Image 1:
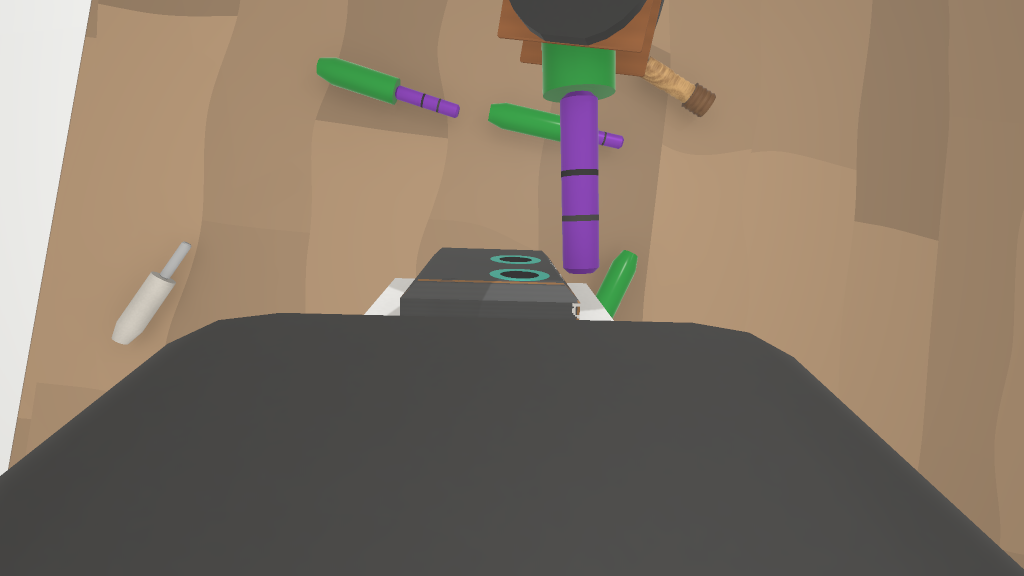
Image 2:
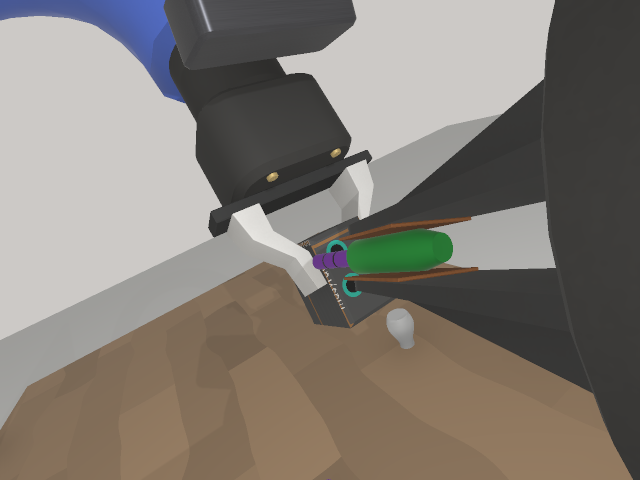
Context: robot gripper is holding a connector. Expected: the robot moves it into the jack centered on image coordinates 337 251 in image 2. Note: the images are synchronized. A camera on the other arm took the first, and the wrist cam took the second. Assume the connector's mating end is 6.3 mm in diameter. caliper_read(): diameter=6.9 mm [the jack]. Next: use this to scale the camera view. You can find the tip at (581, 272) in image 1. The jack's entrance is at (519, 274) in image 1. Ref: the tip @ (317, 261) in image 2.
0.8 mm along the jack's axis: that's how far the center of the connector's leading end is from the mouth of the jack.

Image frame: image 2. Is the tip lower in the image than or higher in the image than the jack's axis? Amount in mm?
Lower, 1.9 mm
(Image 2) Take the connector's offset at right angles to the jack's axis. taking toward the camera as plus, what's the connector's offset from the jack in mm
+10.7 mm
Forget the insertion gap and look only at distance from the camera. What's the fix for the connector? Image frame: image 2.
Move it away from the camera.
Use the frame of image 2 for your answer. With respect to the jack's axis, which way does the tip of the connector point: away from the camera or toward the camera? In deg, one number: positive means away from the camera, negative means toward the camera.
-5
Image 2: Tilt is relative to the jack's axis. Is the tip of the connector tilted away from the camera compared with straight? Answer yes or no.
no
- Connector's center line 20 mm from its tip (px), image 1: (579, 155)
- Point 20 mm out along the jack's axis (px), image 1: (524, 157)
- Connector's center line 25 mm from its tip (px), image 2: (352, 257)
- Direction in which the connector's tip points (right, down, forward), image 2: [-0.49, 0.10, 0.87]
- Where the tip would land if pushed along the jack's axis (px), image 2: (317, 262)
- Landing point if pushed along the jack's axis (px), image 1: (580, 276)
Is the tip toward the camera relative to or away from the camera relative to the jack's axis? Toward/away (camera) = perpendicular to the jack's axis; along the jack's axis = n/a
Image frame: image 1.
Away
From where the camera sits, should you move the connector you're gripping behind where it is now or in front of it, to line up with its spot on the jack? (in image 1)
In front
